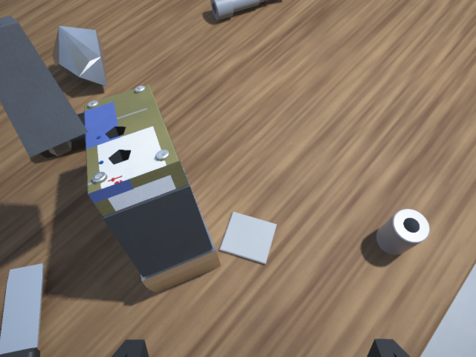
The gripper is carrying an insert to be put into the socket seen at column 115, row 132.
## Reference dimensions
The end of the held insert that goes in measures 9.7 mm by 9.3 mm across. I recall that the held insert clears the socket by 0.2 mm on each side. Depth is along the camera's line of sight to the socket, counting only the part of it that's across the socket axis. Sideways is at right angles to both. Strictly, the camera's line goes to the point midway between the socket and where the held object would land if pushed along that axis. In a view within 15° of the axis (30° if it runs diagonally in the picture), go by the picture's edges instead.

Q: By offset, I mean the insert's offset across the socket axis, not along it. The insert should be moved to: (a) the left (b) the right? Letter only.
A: b
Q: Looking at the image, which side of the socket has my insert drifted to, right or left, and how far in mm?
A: Left, 24.0 mm
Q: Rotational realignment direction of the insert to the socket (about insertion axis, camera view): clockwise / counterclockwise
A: clockwise
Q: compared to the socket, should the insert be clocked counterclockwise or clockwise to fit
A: clockwise
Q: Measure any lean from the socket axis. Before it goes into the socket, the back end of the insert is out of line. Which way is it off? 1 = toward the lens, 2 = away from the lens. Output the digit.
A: 2
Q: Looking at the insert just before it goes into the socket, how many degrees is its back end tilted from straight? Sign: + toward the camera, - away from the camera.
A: -2°
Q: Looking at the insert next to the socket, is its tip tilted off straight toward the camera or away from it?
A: Its tip is tilted off toward the camera.
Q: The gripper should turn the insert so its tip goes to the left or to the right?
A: So the tip goes to the right.
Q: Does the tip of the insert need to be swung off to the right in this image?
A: Yes.
